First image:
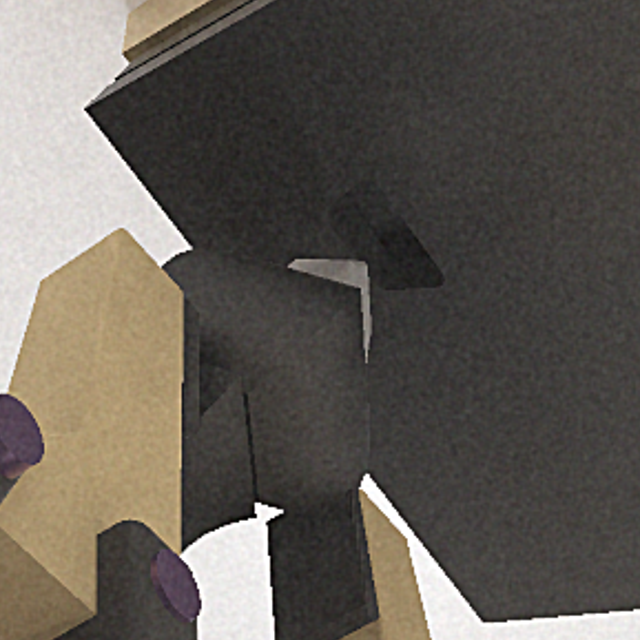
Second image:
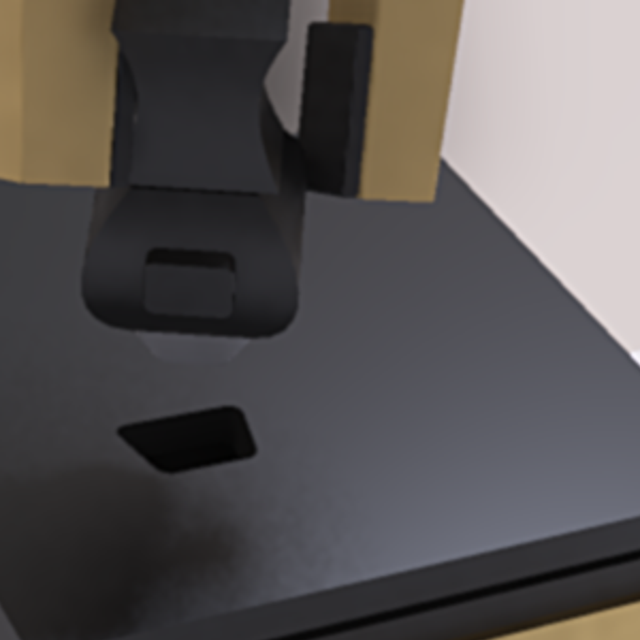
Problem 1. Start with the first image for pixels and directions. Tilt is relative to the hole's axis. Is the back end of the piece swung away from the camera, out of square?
No

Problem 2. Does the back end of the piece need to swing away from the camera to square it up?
Yes

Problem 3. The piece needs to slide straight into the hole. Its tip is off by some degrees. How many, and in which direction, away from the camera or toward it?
2 degrees, away from the camera.

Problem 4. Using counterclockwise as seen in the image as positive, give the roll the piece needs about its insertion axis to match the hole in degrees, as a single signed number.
30

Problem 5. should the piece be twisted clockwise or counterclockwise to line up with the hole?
counterclockwise

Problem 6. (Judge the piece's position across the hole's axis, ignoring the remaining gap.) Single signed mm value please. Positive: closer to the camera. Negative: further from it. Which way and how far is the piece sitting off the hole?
2

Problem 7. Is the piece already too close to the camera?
Yes

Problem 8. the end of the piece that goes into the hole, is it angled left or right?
right
